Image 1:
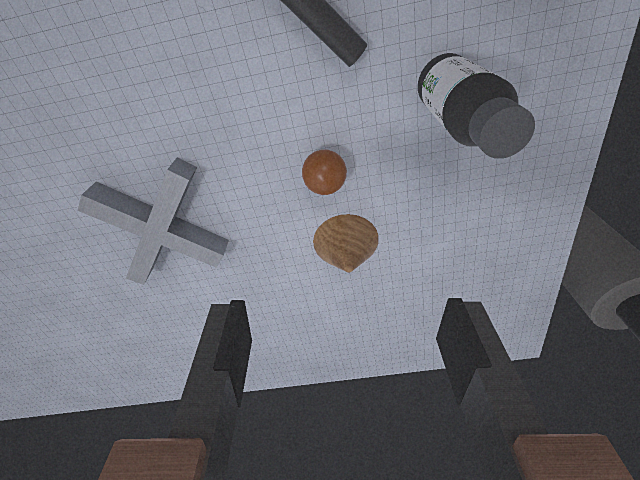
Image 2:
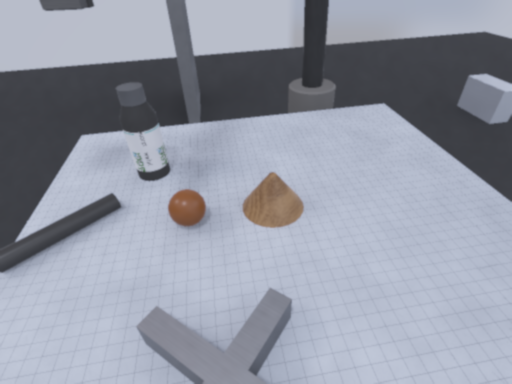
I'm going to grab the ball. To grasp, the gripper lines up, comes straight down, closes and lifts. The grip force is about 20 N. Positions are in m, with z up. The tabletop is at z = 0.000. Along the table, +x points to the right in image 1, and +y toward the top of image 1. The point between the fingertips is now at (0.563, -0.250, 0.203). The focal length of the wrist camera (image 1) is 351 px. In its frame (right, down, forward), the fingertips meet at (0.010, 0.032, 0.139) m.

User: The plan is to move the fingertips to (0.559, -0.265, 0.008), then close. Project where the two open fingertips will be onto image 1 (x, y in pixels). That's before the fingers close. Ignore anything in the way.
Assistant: (280, 156) and (368, 155)

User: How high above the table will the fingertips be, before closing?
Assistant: 0.008 m

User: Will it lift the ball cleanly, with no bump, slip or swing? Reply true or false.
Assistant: true

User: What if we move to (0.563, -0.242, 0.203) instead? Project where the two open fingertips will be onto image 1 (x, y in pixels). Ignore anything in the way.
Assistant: (246, 307) and (445, 305)

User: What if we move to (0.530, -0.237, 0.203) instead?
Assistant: (154, 298) and (358, 296)
